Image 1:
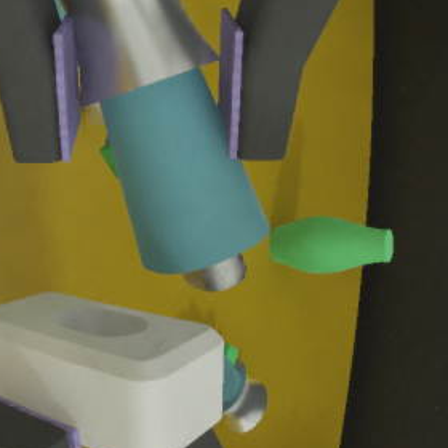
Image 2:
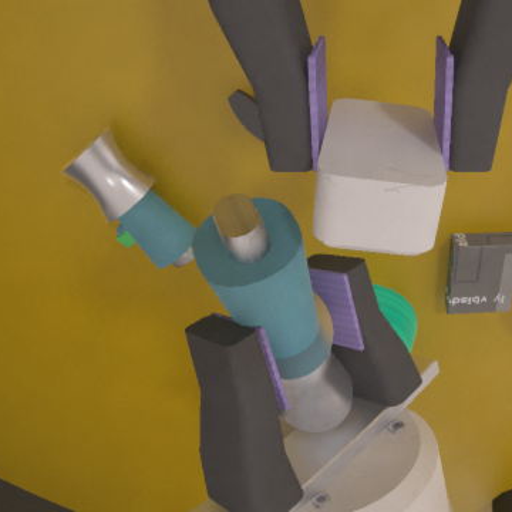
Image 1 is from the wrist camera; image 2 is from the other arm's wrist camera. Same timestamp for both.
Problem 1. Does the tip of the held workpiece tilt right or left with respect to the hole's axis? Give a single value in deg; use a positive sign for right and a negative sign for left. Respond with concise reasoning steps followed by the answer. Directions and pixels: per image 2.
Tip at (235, 214)
50 mm back along its center line: (290, 346)
If it were straight, that would be at (241, 376)
The difference has a component of 47.4 px right
At about 3.72 px/mm, that's 47.4 / 3.72 = 12.7 mm
Its rear end leans asin(12.7 / 50) = 15° that way, so its tip points left
So: -15

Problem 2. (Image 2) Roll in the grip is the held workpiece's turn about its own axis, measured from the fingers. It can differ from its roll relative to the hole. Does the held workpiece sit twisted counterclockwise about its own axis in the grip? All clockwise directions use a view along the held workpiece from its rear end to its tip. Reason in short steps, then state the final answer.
Across its tip, its midline runs from (216, 222) to (253, 206)
Square in the fingers, that would run from (220, 226) to (249, 202)
So it's rolled about 26° counterclockwise
So: yes

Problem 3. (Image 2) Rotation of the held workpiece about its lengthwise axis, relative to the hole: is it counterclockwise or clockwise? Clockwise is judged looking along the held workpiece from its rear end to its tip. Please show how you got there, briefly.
Across its tip, its midline runs from (216, 222) to (253, 206)
Matched to the hole, that would run from (216, 215) to (254, 213)
So it's rolled about 29° clockwise
So: clockwise

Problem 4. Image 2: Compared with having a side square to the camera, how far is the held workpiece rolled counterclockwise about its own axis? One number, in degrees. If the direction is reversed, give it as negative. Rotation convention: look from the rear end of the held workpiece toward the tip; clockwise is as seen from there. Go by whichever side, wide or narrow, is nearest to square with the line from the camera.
-3

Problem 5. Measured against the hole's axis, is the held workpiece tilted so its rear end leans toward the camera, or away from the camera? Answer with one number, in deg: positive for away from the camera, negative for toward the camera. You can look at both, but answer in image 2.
12

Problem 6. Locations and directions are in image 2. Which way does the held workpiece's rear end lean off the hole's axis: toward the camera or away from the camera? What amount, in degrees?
away, 12 degrees

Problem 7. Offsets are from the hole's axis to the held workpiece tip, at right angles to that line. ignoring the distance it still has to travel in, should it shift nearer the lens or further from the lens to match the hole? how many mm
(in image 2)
further from the lens, 4.1 mm
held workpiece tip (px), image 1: (216, 279)
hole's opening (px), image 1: (98, 321)
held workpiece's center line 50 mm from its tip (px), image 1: (131, 34)
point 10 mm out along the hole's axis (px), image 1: (96, 263)
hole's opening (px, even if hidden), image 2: (368, 205)
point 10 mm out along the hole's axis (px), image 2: (363, 243)
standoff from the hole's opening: 2.1 mm
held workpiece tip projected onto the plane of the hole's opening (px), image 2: (235, 205)
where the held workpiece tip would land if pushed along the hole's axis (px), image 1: (216, 290)
